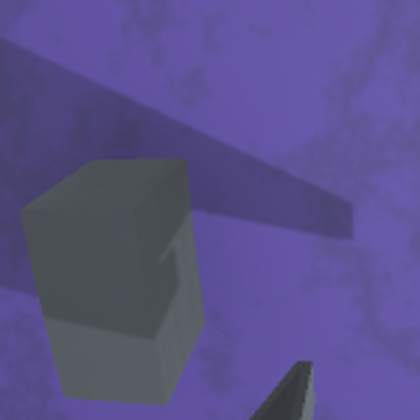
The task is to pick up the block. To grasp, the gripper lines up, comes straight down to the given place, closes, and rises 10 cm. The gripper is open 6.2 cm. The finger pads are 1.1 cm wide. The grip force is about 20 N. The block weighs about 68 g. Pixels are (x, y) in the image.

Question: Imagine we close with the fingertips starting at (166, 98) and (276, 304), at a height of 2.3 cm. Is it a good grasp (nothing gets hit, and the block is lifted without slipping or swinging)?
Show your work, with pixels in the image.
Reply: Way in: clear.
Between the pads: nothing. They close 0.6 cm to the side of it.
Answer: No
